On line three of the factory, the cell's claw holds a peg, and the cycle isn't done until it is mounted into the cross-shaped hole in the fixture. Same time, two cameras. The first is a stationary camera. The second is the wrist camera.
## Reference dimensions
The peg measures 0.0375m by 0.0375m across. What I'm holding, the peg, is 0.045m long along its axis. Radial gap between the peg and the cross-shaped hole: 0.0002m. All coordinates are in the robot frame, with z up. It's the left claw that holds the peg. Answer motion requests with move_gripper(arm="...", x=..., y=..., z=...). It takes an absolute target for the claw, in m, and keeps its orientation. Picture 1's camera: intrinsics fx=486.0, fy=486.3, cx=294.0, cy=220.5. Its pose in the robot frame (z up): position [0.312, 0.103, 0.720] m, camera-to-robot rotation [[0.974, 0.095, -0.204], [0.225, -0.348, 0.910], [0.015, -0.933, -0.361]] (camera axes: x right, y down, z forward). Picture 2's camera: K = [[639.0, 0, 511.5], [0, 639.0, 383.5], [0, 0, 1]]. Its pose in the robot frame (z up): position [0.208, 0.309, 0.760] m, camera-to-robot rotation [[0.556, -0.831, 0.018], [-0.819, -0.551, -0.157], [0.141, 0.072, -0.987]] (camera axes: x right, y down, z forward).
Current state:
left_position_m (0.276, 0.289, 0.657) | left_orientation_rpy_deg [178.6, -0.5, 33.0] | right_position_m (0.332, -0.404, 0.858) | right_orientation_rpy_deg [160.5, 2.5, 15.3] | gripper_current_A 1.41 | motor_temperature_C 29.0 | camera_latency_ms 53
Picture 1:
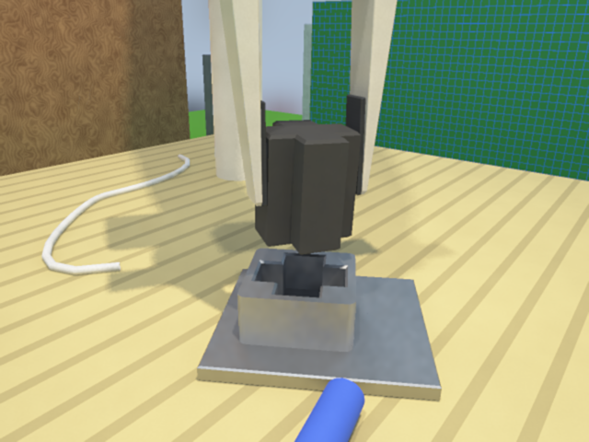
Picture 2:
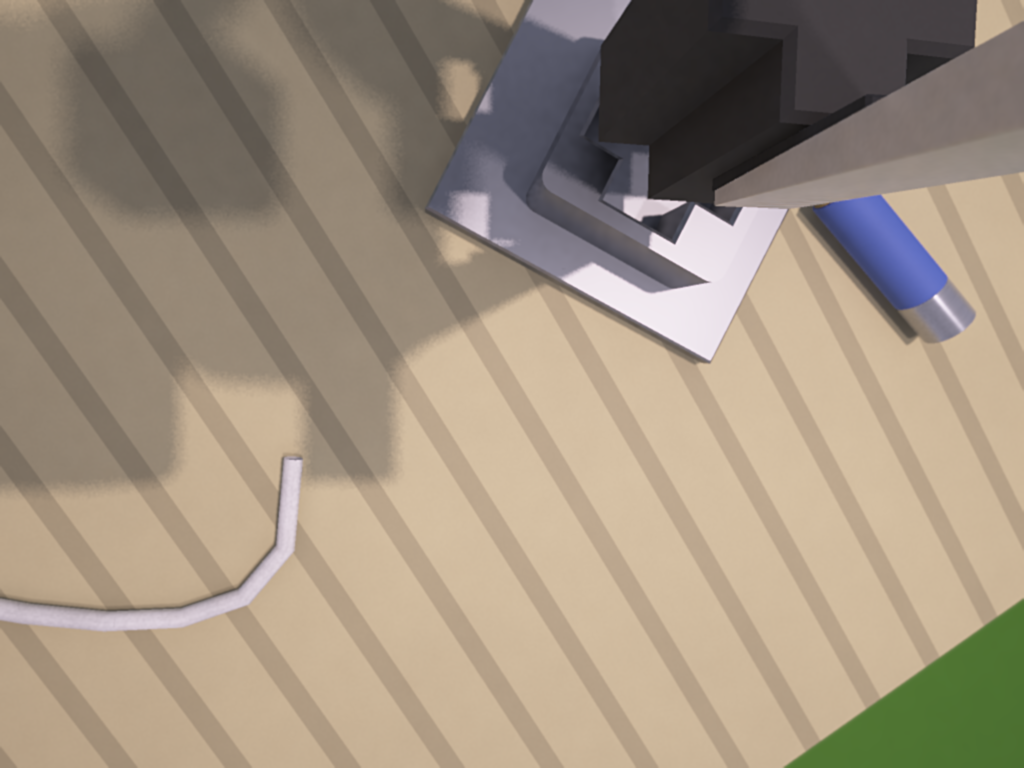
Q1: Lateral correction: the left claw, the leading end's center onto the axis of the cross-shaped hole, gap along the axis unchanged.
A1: move_gripper(arm="left", x=0.277, y=0.284, z=0.657)

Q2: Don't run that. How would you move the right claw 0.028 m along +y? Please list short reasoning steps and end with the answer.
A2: Now at (0.332, -0.404, 0.858)
Move by (0.000, 0.028, 0.000)
x: 0.332 + 0.000 = 0.332
y: -0.404 + 0.028 = -0.376
z: 0.858 + 0.000 = 0.858
Answer: move_gripper(arm="right", x=0.332, y=-0.376, z=0.858)
